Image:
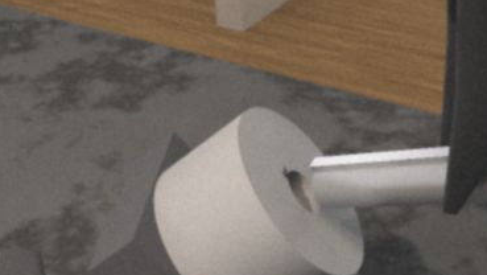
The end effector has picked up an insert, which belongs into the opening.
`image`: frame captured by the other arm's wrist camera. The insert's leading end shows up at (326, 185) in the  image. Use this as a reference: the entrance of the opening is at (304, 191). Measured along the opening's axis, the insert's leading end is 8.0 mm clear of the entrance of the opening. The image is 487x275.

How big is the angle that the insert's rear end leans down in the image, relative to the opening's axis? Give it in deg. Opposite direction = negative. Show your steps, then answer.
Tip at (326, 185)
30 mm back along its center line: (401, 180)
If it were straight, that would be at (398, 138)
The difference has a component of 37.0 px down in the image
At about 3.1 px/mm, that's 37.0 / 3.1 = 11.9 mm
Its rear end leans asin(11.9 / 30) = 23° that way, so its tip points up in the image
=> 23
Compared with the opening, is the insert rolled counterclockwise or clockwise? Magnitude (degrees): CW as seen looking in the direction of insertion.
counterclockwise, 1°
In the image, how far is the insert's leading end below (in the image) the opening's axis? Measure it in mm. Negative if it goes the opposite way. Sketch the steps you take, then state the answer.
Tip at (326, 185), opening at (304, 191)
Gap along the axis ≈ 8.0 mm
Pushed straight in, it lands at (308, 196)
Its miss has a component of 6.6 px down in the image
Scale that way ≈ 2.9 px/mm
Offset = 6.6 / 2.9 = 2.3 mm
=> 2.3
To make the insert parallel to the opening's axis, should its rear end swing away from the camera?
yes
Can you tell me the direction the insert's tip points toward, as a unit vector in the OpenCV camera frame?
[-0.75, 0.00, 0.66]
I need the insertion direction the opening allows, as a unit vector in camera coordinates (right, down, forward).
[-0.74, 0.47, 0.48]
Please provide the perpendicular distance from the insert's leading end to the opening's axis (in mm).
2.4 mm
